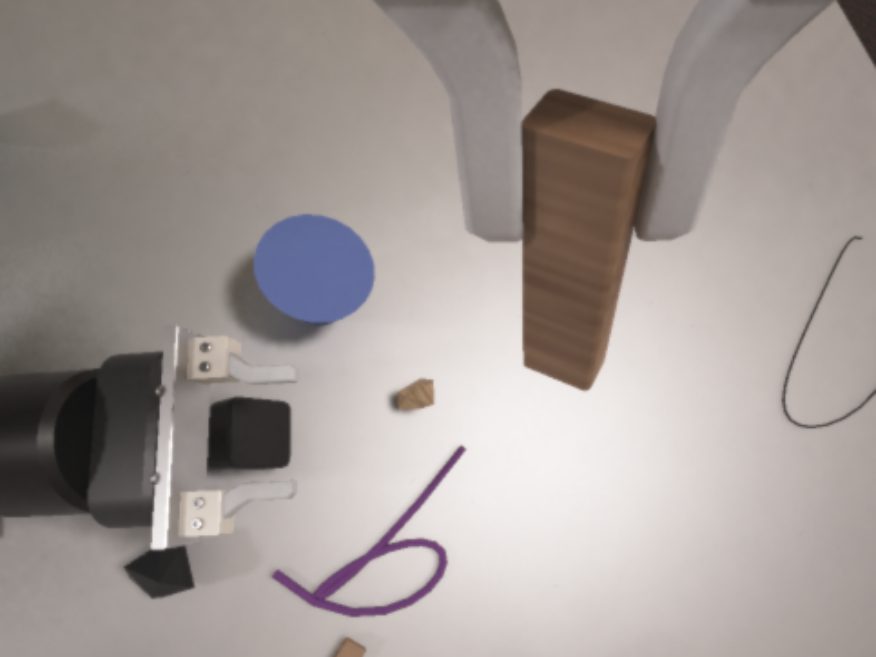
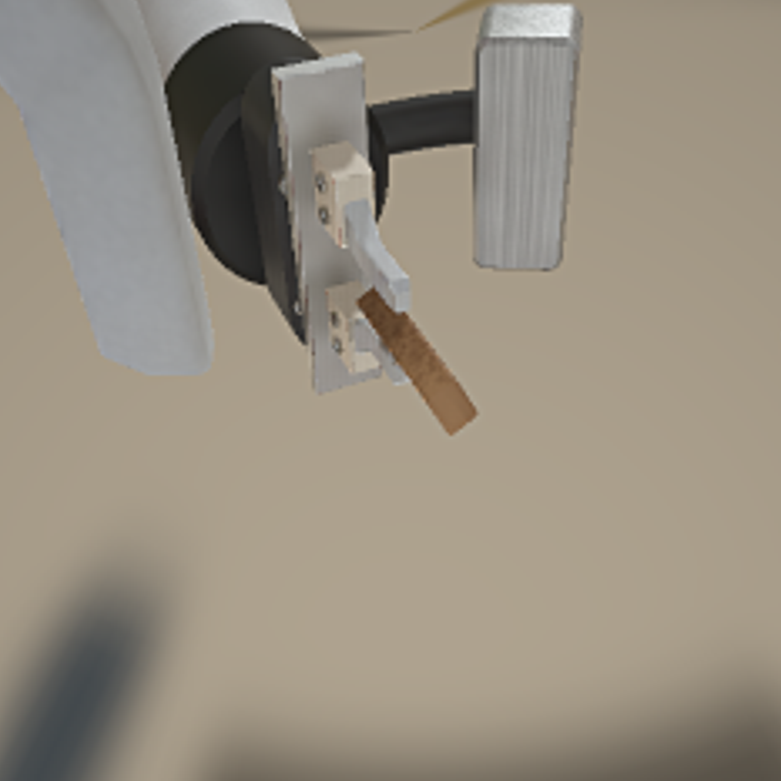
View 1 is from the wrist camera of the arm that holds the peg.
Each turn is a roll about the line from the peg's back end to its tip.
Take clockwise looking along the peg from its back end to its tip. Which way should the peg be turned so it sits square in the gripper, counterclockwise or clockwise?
counterclockwise

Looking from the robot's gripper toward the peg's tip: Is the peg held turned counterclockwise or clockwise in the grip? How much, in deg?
27° clockwise
